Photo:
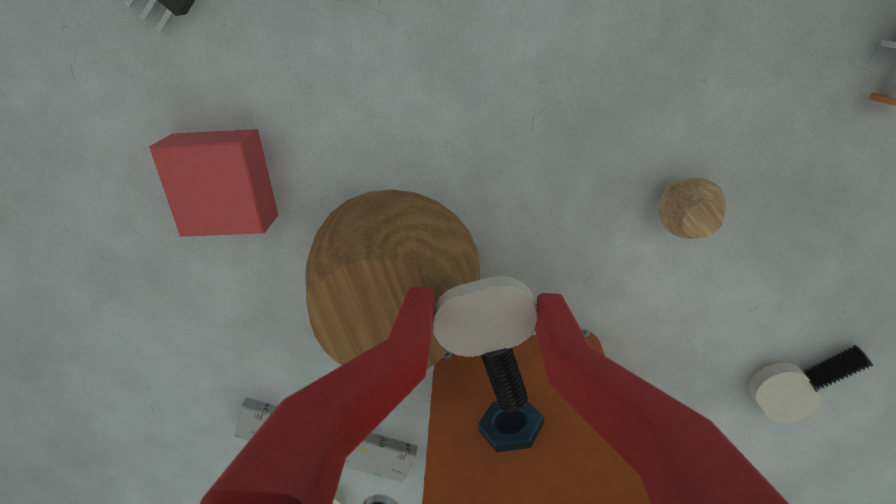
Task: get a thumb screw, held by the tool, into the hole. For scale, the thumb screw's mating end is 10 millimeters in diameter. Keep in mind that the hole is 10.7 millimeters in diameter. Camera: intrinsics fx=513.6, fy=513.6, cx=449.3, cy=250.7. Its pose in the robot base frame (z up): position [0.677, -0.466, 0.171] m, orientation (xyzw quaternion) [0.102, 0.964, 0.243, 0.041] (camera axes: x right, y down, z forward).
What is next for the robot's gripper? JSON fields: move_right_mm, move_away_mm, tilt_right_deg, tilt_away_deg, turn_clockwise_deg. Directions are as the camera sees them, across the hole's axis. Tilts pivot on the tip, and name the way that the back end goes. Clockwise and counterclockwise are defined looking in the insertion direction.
{"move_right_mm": -2.5, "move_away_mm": 2.8, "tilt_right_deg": 5, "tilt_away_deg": -4, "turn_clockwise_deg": 0}
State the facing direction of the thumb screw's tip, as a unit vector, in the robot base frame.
[-0.10, 0.99, 0.06]
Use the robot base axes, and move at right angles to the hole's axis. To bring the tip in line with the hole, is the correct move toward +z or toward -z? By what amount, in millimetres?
2.5 mm -z
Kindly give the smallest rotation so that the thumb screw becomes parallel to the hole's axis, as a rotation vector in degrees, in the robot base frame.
[-3, 0, -6]
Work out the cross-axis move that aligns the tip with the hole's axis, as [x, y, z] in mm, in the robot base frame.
[2.7, 0.0, -2.5]
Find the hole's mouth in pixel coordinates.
(509, 419)
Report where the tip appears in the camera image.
(513, 401)
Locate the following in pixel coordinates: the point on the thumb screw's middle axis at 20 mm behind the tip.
(496, 351)
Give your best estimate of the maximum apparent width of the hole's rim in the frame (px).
32
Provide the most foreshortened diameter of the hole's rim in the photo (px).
24
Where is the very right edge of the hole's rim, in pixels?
(525, 416)
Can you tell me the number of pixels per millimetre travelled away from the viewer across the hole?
2.3
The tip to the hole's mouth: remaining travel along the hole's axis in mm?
10.4 mm
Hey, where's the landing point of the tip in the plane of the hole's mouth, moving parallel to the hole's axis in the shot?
(518, 424)
